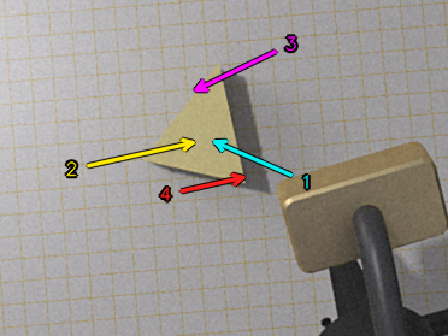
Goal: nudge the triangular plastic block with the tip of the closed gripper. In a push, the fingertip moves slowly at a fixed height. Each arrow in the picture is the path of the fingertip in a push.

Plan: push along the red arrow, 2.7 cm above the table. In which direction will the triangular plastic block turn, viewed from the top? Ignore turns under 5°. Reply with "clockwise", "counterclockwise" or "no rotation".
counterclockwise

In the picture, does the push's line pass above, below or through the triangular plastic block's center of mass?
Below it

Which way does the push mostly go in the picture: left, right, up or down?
right

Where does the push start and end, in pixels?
From (181, 191) to (243, 177)
